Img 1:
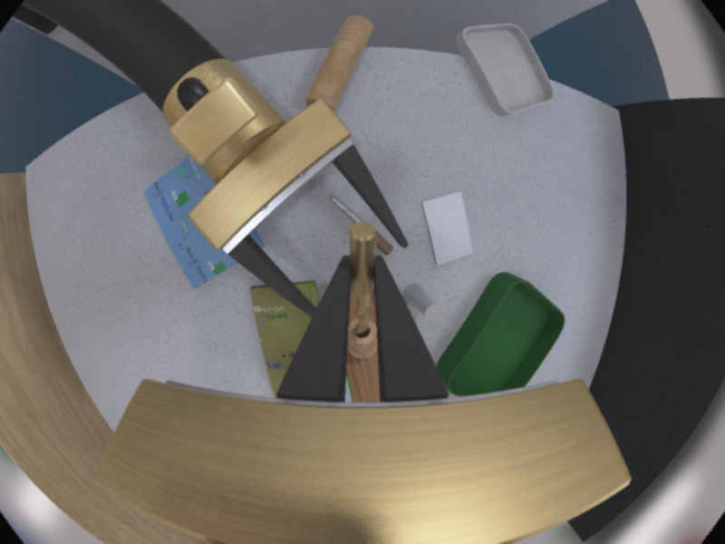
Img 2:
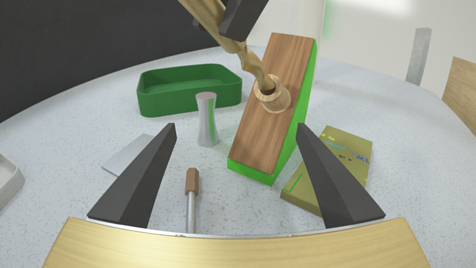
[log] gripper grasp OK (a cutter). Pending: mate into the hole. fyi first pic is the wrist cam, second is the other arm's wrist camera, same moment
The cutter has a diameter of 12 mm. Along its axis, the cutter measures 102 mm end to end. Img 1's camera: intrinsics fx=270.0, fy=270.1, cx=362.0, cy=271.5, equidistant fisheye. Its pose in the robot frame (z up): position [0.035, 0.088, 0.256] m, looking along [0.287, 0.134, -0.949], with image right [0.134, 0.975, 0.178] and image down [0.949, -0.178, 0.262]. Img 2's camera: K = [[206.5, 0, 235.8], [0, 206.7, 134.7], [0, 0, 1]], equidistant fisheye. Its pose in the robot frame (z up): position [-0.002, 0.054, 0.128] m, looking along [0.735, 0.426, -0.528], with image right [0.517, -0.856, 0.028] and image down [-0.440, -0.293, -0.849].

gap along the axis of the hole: 2 mm
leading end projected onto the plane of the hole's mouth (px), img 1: (362, 330)
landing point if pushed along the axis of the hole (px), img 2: (267, 87)
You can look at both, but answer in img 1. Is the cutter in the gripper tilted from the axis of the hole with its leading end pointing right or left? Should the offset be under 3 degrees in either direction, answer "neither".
neither
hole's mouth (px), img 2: (267, 87)
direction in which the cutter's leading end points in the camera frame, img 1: [0.00, 0.60, 0.80]
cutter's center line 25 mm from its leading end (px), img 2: (256, 71)
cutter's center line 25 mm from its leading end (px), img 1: (362, 313)
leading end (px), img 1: (362, 329)
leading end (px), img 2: (266, 86)
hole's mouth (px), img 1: (362, 330)
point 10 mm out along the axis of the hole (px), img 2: (264, 82)
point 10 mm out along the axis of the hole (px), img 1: (362, 324)
